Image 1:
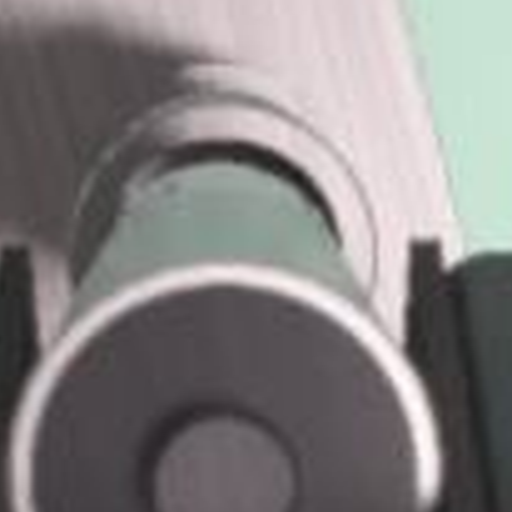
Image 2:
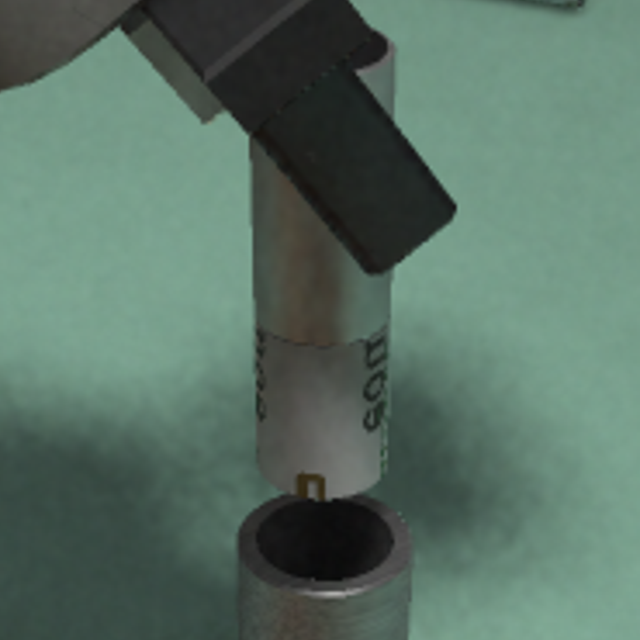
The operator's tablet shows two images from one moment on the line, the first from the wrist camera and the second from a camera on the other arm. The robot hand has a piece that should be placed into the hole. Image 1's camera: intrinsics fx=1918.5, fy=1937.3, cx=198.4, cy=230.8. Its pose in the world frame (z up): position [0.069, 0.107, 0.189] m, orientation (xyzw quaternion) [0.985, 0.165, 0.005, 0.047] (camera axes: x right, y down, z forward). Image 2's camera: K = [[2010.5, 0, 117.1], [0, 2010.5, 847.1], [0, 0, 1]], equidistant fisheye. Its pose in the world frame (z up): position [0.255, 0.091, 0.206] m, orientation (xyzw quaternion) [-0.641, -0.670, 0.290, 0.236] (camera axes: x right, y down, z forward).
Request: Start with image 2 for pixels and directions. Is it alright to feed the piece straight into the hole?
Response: Yes. It's lined up and straight, so guide it straight in.
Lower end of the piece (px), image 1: (220, 285)
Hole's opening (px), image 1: (222, 259)
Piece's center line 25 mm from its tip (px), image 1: (221, 354)
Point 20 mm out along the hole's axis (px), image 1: (224, 300)
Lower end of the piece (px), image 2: (321, 463)
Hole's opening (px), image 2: (325, 538)
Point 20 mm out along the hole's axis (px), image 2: (326, 390)
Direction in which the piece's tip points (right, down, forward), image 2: [0.06, 0.69, 0.72]
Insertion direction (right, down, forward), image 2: [0.06, 0.69, 0.72]
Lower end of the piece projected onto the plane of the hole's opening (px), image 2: (321, 538)
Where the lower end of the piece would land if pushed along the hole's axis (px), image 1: (219, 265)
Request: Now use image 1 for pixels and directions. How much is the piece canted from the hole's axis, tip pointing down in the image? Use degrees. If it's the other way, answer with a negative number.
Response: 0
